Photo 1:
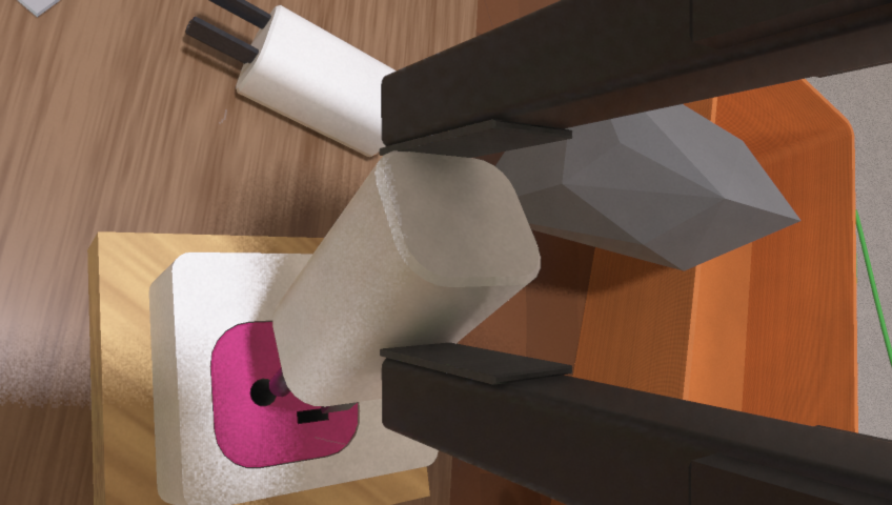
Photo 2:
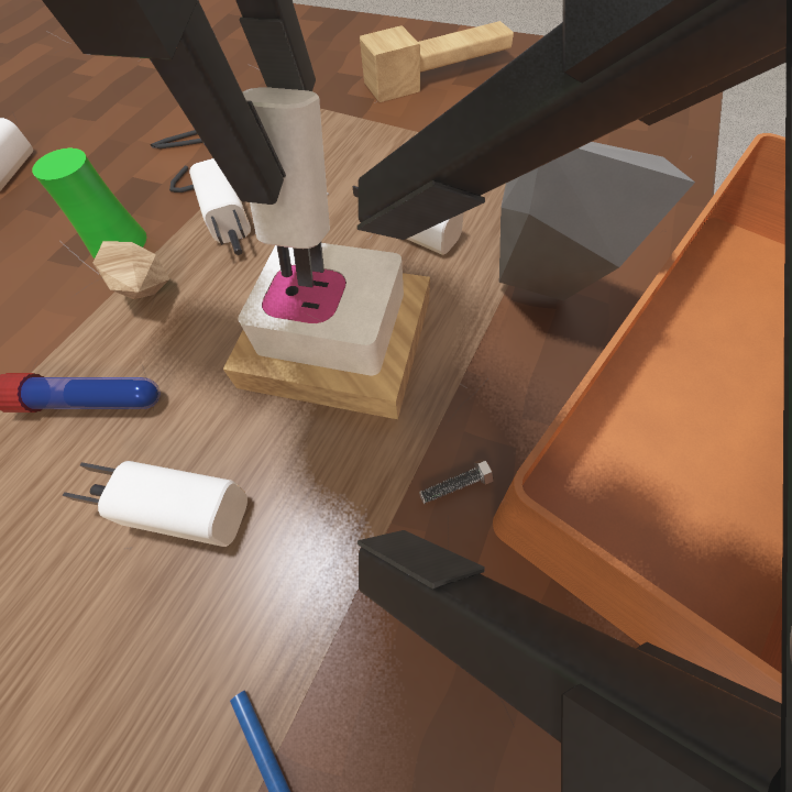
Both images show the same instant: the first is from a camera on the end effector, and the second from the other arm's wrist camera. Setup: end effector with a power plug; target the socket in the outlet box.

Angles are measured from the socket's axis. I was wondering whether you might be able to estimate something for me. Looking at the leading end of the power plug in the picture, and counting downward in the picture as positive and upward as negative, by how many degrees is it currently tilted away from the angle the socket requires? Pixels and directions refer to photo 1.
+17°
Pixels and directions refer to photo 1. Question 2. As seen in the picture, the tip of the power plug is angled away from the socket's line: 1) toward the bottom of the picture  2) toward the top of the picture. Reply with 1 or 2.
1
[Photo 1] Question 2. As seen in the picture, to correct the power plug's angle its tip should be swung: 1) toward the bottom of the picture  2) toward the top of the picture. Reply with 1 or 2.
2
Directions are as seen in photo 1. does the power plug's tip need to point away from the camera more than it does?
yes
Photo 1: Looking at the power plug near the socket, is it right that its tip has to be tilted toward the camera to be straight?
No
